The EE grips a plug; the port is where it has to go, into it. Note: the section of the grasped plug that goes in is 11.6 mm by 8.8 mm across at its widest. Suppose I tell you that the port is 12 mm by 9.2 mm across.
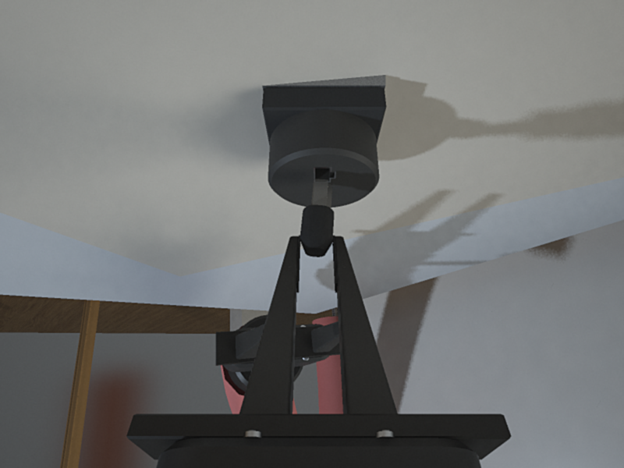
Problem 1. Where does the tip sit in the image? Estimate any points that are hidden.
(320, 186)
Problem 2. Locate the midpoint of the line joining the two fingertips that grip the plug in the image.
(316, 239)
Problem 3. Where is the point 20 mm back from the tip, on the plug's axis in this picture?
(317, 223)
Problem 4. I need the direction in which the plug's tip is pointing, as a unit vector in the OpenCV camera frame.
[0.08, -0.87, 0.48]
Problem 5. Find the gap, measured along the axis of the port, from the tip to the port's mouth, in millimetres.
6.2
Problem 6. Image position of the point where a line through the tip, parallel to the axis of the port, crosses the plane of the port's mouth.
(320, 175)
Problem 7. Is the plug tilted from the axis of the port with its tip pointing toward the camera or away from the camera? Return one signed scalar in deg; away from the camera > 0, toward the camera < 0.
5
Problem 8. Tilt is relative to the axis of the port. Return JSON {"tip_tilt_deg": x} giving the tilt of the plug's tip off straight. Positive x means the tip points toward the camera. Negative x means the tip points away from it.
{"tip_tilt_deg": -5}
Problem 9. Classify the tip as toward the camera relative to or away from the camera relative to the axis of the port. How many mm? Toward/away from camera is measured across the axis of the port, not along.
0.1 mm away
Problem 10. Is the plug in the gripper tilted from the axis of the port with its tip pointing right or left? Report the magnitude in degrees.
4 degrees right
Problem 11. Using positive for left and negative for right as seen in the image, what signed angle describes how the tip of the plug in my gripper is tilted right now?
-4°
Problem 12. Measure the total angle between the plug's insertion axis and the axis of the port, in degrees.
7
